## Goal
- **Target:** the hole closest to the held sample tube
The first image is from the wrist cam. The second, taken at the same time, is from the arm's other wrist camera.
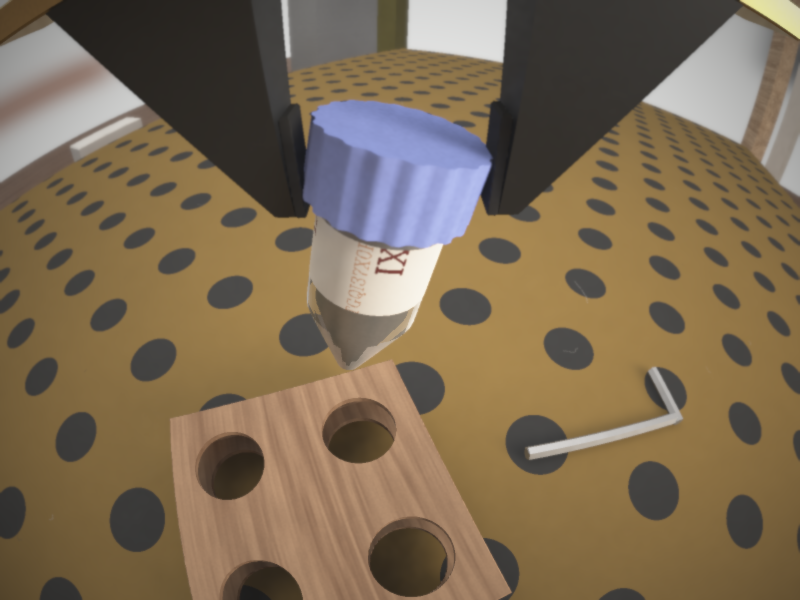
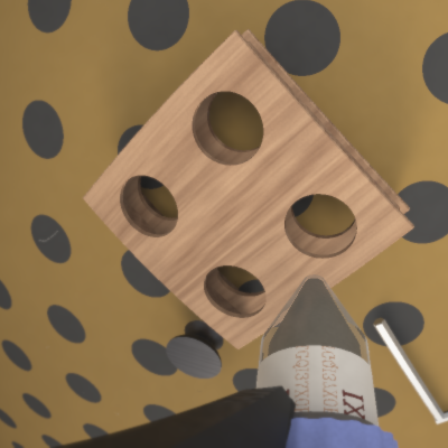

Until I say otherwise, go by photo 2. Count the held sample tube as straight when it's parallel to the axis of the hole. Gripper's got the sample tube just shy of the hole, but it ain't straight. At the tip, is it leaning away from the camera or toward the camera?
Toward

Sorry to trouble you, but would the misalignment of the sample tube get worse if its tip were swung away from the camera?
No

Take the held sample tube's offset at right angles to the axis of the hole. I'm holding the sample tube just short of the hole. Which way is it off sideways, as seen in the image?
Right.

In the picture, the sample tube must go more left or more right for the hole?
More left

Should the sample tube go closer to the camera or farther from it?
Farther

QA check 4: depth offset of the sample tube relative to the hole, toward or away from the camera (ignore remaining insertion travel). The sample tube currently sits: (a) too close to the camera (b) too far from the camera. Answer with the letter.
a

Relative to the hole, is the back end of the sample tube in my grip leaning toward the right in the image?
Yes
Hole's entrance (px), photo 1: (358, 429)
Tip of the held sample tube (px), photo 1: (348, 360)
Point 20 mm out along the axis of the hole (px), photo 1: (354, 396)
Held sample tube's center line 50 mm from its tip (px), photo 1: (393, 171)
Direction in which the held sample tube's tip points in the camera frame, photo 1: [-0.23, 0.71, 0.66]
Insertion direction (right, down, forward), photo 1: [-0.03, 0.72, 0.69]
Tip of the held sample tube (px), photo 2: (314, 282)
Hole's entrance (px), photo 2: (320, 227)
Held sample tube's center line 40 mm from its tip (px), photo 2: (315, 426)
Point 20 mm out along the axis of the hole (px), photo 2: (314, 259)
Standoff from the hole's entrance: 33.6 mm
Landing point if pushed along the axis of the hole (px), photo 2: (324, 223)
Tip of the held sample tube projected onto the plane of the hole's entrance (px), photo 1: (356, 424)

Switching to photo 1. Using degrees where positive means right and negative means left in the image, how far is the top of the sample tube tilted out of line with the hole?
12°

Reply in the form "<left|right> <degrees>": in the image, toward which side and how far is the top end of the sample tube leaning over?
right 12
